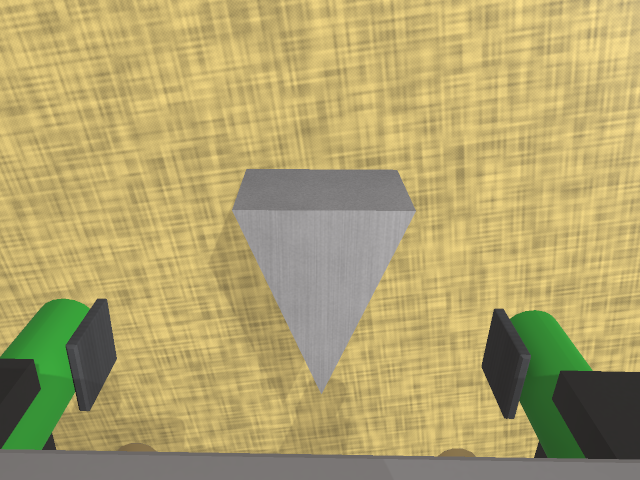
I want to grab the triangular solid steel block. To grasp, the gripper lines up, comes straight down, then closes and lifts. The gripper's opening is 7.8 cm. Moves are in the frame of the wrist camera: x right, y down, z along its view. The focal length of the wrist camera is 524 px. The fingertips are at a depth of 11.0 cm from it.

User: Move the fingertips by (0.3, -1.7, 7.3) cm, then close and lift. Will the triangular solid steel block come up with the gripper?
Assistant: Yes

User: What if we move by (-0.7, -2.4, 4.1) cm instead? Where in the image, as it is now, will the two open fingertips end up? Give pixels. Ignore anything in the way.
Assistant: (146, 220) and (418, 228)
